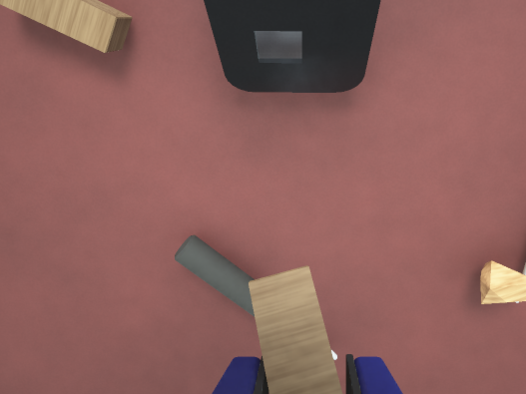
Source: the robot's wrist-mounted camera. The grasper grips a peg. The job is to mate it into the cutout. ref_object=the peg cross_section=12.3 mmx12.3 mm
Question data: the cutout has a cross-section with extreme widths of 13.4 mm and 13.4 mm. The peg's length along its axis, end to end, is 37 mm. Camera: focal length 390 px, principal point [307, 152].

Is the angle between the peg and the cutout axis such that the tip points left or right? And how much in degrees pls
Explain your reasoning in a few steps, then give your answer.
Tip at [280, 278]
20 mm back along its center line: [304, 384]
If it were straight, that would be at [277, 388]
The difference has a component of 27.5 px right
At about 5.31 px/mm, that's 27.5 / 5.31 = 5.2 mm
Its back end leans asin(5.2 / 20) = 15° that way, so its tip points left
Answer: left, 15°
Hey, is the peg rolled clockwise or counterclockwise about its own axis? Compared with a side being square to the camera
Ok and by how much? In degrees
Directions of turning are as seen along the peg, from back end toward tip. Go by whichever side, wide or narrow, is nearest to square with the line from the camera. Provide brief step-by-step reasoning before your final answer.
Across its tip, its midline runs from [251, 286] to [308, 270]
Square to the camera, that would run from [251, 285] to [308, 270]
So it's rolled about 1° counterclockwise
Answer: counterclockwise, 1°
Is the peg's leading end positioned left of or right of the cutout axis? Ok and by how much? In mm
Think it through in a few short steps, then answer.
Tip at [280, 278], cutout at [279, 47]
Gap along the axis ≈ 66.5 mm
Pushed straight in, it lands at [287, 41]
Its miss has a component of 7.9 px right
Scale that way ≈ 3.42 px/mm
Offset = 7.9 / 3.42 = 2.3 mm
Answer: right, 2.3 mm
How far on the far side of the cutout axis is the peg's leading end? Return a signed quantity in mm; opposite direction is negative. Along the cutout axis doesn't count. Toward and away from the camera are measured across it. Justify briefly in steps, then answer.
Tip at [280, 278], cutout at [279, 47]
Gap along the axis ≈ 66.5 mm
Pushed straight in, it lands at [287, 41]
Its miss has a component of 6.8 px toward the camera
Scale that way ≈ 2.41 px/mm
Offset = 6.8 / 2.41 = 2.8 mm
Answer: -2.8
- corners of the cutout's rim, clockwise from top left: [254, 31], [301, 31], [302, 63], [258, 62]
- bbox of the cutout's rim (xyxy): [254, 31, 302, 63]
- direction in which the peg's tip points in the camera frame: [-0.26, -0.86, 0.44]
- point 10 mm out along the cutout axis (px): [278, 74]
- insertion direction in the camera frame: [0.00, -0.89, 0.46]
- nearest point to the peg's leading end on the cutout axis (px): [269, 280]
